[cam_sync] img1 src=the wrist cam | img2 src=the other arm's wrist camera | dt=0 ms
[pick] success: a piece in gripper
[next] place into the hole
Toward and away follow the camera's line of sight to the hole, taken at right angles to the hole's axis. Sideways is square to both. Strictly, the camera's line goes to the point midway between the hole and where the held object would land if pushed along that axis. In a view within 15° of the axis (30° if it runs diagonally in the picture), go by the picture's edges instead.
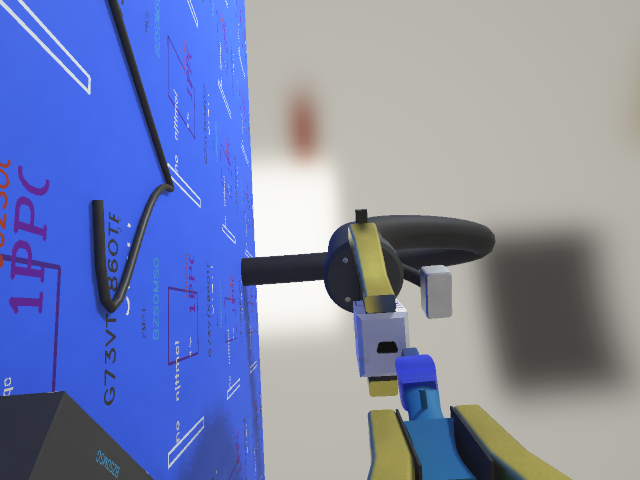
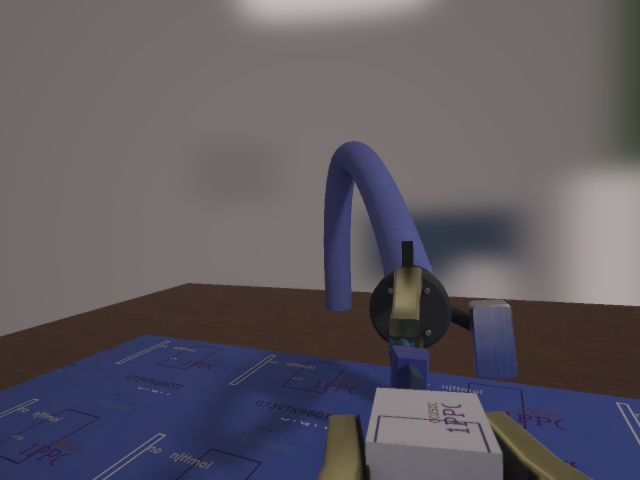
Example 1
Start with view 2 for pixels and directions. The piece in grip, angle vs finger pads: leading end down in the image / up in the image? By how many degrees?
6.7° up
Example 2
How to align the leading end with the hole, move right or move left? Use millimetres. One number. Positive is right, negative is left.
+1.4
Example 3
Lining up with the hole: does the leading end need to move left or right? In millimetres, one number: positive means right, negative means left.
+1.4
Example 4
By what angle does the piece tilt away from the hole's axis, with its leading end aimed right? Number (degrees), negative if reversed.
+5.6
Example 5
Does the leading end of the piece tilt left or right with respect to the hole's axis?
Right
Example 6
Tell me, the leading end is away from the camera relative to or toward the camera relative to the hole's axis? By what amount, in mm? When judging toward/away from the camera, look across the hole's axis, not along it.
11.1 mm toward
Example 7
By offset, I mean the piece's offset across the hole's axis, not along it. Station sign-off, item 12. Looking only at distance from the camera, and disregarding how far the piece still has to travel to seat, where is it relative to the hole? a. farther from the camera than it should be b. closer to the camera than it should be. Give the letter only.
b
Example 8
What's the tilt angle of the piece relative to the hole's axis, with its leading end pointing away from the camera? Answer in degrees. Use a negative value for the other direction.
-5.3
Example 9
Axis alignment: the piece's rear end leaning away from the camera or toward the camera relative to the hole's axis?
Away
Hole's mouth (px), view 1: (387, 347)
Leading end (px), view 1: (409, 351)
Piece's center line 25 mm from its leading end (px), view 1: (415, 374)
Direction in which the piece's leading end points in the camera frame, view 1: [0.13, -0.13, 0.98]
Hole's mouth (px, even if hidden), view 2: (423, 421)
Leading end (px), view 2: (417, 387)
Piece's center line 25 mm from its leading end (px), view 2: (410, 371)
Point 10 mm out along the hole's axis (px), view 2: (422, 409)
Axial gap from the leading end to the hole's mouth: 2.9 mm
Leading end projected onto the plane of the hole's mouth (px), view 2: (417, 390)
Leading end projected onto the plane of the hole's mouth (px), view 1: (408, 349)
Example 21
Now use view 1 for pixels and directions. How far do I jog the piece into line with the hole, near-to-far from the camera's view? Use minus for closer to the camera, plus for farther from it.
-6.2 mm
